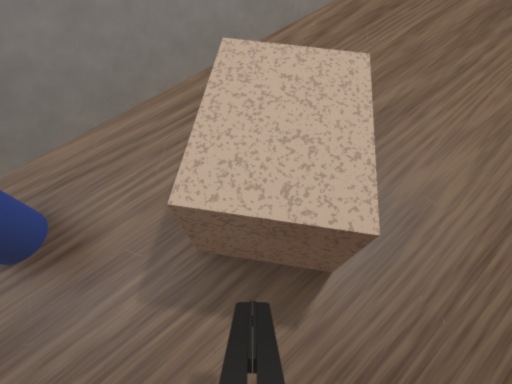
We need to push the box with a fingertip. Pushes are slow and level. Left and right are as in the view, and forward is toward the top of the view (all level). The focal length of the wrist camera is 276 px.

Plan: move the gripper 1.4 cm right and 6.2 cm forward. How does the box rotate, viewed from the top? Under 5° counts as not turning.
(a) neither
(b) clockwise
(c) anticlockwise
a

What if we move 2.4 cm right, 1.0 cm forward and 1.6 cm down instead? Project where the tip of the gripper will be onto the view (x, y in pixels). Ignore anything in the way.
[295, 292]

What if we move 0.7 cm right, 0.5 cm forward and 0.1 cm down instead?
[265, 297]
